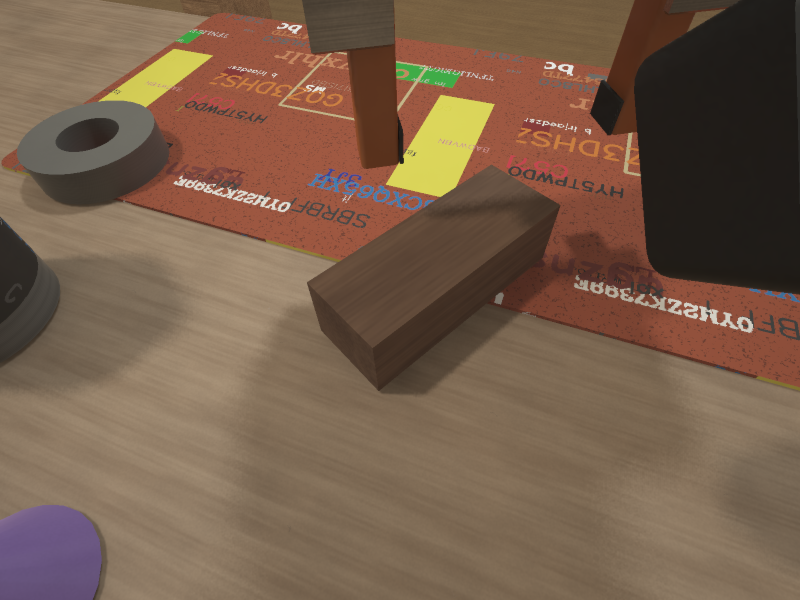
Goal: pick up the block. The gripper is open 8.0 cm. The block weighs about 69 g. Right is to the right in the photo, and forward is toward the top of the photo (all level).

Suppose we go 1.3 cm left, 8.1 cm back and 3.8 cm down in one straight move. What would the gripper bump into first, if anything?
The block
